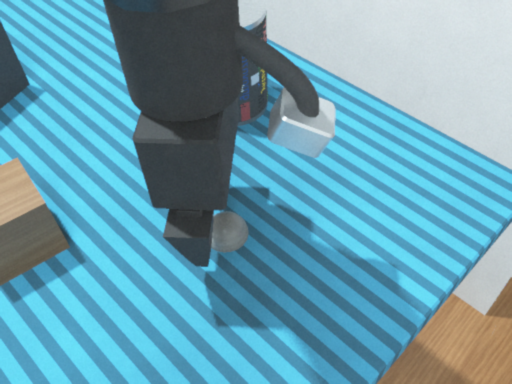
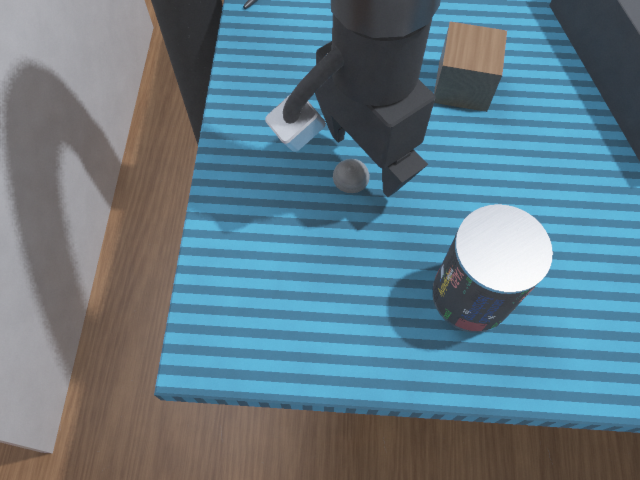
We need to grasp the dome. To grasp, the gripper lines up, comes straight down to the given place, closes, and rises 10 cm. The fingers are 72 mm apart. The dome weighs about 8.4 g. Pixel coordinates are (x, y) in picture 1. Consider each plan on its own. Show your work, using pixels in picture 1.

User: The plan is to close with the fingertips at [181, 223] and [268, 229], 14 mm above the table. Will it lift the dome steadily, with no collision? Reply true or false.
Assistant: Way in: clear.
The fingers overlap it by 5 mm from their tips.
They meet a corner or a slope.
That's too steep for friction to hold.
Answer: false

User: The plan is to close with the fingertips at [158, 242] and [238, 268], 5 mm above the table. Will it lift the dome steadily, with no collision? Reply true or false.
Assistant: Way in: clear.
Between the pads: nothing. They close 8 mm to the side of it.
Answer: false
